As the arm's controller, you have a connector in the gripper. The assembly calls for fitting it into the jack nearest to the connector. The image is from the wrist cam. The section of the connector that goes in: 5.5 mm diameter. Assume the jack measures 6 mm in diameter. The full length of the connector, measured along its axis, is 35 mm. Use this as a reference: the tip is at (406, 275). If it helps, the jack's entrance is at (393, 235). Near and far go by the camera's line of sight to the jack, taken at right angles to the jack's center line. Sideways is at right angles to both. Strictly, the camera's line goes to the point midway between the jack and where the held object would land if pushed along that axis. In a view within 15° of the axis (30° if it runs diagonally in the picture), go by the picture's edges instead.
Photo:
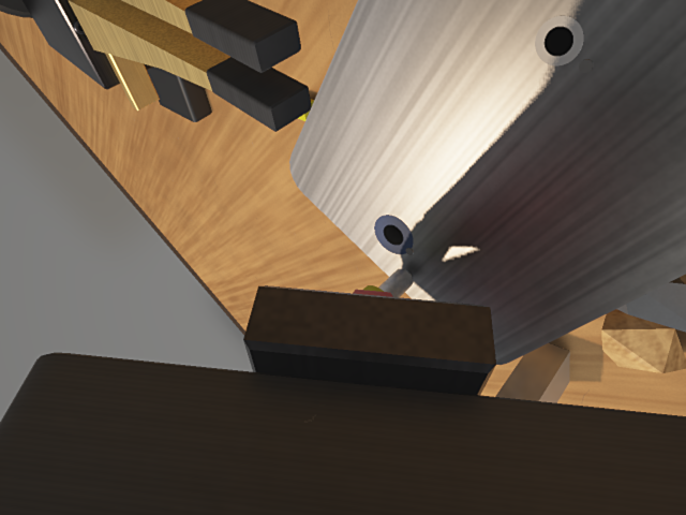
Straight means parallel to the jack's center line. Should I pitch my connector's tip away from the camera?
Yes.
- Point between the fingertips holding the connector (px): (371, 312)
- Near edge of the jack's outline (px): (399, 228)
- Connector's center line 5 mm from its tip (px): (394, 286)
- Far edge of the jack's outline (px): (387, 241)
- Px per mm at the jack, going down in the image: 4.0
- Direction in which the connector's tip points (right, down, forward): [0.66, -0.57, 0.49]
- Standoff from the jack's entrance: 1.4 mm
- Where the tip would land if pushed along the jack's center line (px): (409, 272)
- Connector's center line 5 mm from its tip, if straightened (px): (396, 286)
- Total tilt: 8°
